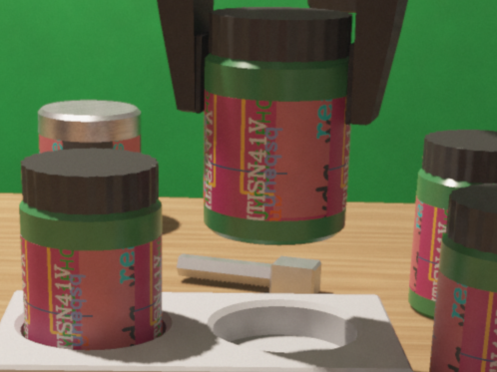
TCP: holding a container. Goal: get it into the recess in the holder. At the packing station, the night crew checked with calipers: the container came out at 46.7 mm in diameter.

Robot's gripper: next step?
Shift the container 0.5 cm right and 0.2 cm to the far side. Then push it straight in.
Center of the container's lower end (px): (274, 227)
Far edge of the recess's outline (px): (285, 301)
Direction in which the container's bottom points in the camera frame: [-0.02, 0.93, 0.37]
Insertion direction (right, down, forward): [-0.02, 0.93, 0.37]
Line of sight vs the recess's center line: 70 degrees
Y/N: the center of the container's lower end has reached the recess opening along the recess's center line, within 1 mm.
No
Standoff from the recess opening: 3.5 cm
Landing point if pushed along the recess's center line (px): (270, 326)
